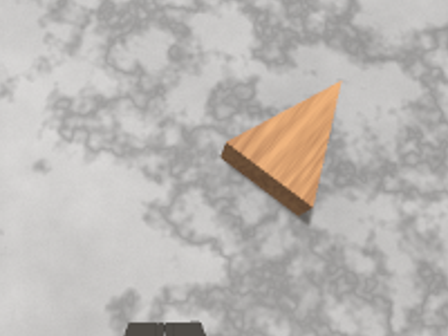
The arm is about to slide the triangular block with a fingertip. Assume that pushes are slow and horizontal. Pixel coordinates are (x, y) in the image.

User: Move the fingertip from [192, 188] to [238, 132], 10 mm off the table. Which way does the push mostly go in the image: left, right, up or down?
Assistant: up

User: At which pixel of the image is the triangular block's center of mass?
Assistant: [287, 150]

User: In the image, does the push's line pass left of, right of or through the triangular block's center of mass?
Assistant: Left of it

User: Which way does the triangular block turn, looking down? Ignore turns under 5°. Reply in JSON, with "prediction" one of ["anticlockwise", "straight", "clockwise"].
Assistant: {"prediction": "clockwise"}
